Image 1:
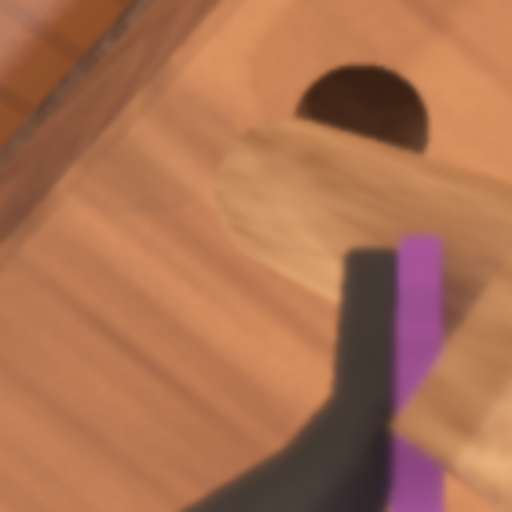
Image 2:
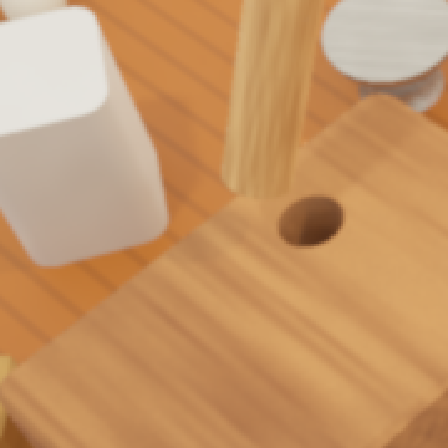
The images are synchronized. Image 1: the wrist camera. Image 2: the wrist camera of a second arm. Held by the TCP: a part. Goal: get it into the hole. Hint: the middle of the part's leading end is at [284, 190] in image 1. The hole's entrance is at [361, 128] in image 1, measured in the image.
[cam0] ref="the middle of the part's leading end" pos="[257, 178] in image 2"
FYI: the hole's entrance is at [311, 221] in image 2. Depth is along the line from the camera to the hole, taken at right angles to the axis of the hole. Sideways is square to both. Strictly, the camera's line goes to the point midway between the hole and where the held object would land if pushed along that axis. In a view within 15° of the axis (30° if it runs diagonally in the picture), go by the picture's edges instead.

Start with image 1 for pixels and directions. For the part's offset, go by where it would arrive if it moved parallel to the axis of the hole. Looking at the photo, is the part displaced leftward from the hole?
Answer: Yes
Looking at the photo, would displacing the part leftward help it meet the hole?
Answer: No
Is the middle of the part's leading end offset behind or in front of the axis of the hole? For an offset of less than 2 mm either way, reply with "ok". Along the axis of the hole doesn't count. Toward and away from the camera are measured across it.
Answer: ok
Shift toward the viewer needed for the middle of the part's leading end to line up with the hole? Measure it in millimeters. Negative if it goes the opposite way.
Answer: 1.3
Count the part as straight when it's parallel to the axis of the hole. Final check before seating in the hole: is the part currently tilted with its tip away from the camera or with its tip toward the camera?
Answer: It is tilted with its tip 17.7° away from the camera.
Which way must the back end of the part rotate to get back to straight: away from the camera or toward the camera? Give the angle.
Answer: Away from the camera, 17.7°
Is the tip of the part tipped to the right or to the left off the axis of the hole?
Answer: Left
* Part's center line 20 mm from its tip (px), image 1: [368, 225]
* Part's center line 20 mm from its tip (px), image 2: [273, 71]
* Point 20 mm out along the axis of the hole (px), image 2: [277, 137]
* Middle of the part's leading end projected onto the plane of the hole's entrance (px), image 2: [277, 225]
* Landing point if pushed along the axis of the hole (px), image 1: [293, 135]
